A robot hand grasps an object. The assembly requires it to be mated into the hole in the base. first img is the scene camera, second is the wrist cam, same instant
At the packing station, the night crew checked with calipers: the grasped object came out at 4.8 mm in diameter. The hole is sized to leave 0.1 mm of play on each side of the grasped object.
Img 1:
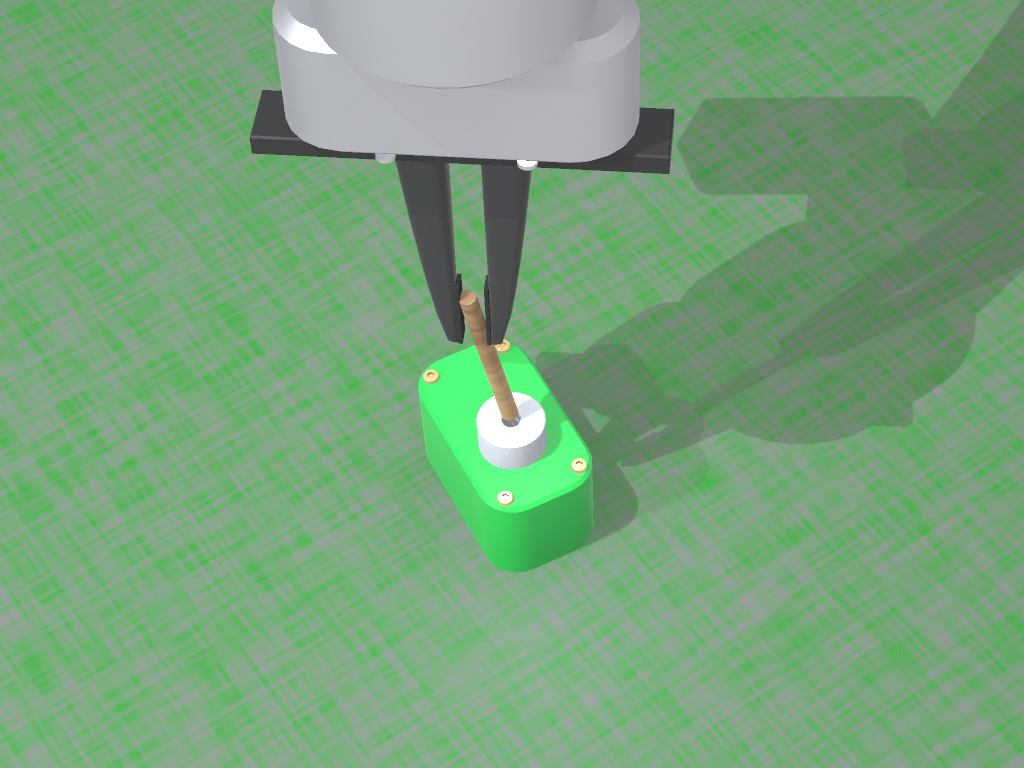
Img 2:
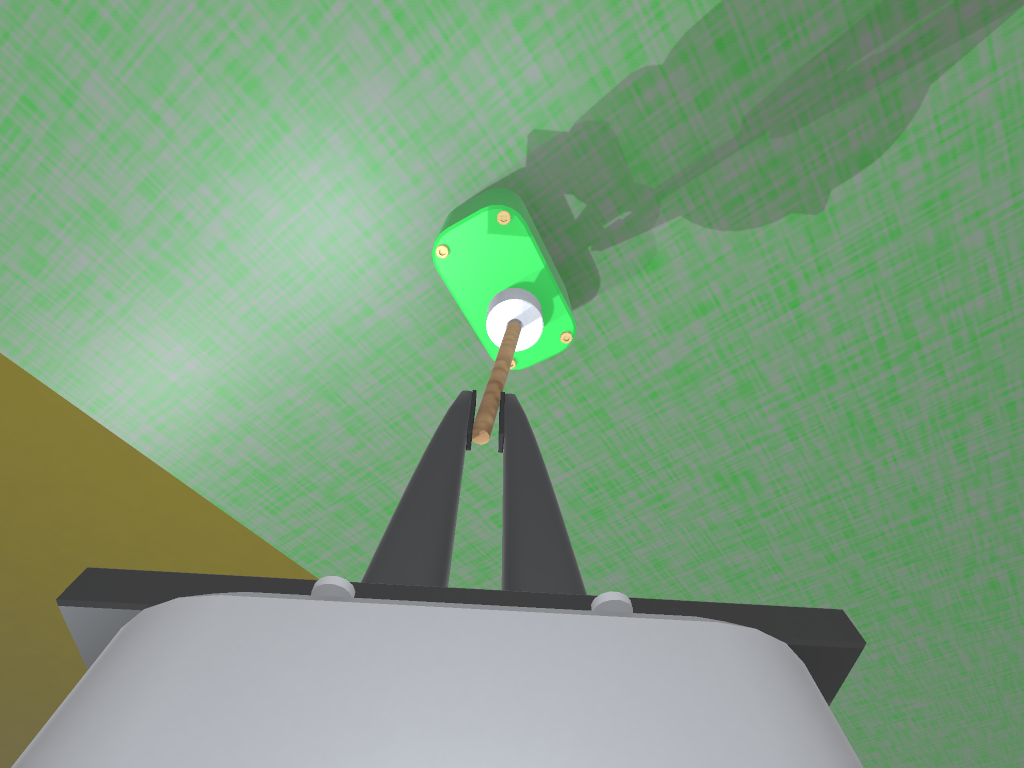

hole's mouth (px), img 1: (511, 419)
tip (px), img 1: (509, 413)
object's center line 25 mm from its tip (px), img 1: (491, 363)
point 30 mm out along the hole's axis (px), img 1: (506, 353)
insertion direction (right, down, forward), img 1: [0.04, 0.60, 0.80]
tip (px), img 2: (514, 327)
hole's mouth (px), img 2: (514, 326)
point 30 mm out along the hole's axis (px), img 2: (515, 370)
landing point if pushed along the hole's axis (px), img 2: (514, 325)
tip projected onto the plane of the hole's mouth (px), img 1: (510, 417)
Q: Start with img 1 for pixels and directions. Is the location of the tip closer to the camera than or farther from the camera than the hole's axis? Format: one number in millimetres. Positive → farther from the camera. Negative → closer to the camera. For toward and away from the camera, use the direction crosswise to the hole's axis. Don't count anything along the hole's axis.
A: +0.5
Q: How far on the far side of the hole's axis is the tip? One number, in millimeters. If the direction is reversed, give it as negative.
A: +0.5
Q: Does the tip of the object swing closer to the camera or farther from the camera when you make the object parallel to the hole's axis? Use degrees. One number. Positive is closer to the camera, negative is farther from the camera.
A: +2
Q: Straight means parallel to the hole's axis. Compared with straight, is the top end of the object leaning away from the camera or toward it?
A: Toward
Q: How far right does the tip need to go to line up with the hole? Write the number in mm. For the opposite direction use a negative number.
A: +0.2
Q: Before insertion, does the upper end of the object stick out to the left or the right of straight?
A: left
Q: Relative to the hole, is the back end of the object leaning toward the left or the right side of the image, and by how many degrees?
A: Toward the left side, 9 degrees
